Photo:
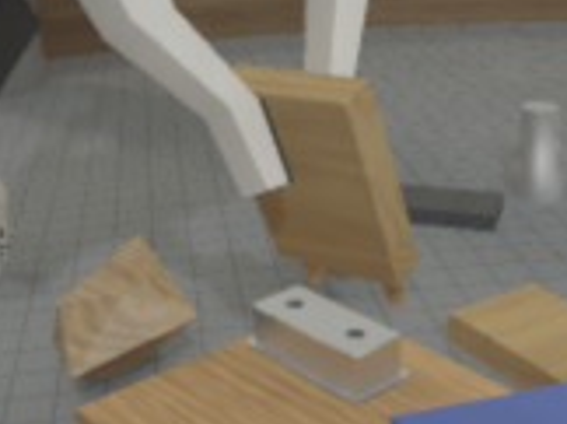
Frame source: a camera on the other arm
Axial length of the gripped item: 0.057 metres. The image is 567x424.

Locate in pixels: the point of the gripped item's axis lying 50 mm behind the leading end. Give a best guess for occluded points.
[296, 109]
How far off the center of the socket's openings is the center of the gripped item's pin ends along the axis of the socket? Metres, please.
0.0120 m
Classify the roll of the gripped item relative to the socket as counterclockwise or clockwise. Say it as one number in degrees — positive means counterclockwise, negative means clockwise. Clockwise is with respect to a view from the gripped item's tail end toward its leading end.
11
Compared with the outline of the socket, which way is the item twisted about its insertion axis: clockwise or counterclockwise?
It's twisted counterclockwise.
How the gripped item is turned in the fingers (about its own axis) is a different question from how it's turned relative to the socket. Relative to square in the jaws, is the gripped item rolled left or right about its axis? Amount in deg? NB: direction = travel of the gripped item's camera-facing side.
right, 12°
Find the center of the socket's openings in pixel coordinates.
[324, 318]
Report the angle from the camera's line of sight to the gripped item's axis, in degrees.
49°
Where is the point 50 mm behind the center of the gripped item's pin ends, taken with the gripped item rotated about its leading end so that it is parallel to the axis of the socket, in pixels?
[348, 76]
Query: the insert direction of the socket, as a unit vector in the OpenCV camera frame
[0.12, 0.84, 0.52]
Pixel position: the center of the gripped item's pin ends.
[356, 289]
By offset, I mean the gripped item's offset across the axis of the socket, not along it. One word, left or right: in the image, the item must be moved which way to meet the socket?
left
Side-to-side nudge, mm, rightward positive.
-7.8 mm
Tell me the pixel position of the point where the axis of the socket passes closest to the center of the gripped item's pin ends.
[322, 273]
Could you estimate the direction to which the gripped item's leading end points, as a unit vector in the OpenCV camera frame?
[0.37, 0.64, 0.67]
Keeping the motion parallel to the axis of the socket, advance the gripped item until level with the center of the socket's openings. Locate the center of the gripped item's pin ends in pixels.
[357, 335]
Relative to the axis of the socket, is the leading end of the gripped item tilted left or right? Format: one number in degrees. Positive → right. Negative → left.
13
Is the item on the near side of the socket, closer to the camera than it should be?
Yes
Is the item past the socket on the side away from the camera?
No
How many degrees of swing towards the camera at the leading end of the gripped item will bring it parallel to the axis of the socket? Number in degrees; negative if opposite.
16
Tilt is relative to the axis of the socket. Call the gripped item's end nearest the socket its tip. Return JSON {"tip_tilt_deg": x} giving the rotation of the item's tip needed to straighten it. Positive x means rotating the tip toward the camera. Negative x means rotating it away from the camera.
{"tip_tilt_deg": 16}
